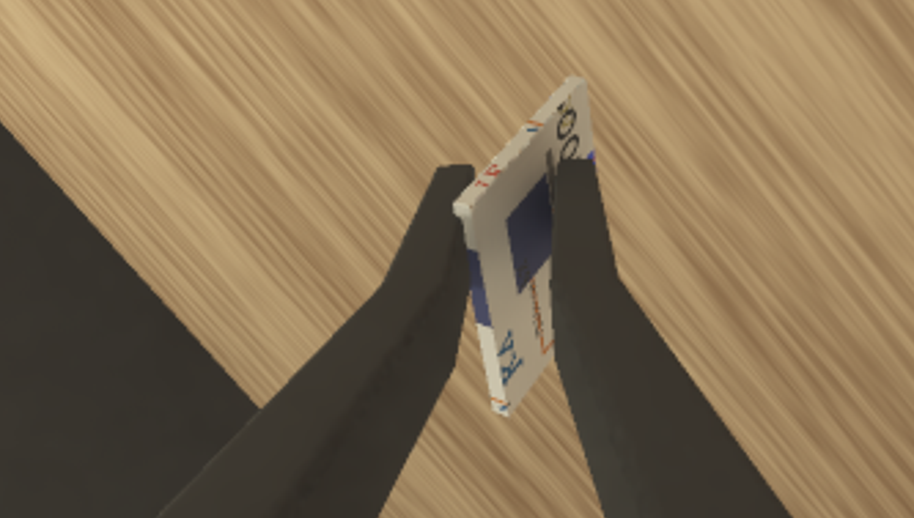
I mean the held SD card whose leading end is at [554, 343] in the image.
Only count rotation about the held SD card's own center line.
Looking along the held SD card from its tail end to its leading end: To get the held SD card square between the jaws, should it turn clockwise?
No
